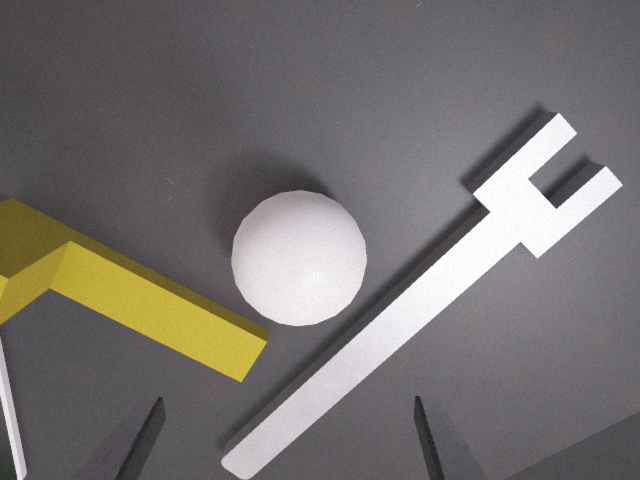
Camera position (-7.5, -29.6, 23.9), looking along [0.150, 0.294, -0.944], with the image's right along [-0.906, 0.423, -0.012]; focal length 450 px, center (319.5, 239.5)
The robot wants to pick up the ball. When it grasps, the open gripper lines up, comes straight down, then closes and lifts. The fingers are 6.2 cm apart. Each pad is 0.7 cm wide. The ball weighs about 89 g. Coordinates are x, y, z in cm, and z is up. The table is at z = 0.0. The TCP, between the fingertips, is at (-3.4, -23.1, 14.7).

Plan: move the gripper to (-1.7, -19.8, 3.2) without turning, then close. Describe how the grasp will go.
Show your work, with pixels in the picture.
Open fingertips: (245, 315) and (364, 314)
Their height above the table: 3.2 cm
Way in: clear.
The fingers overlap it by 1.6 cm from their tips.
They meet a corner or a slope.
That's too steep for friction to hold.
Answer: It slips out as the fingers close.
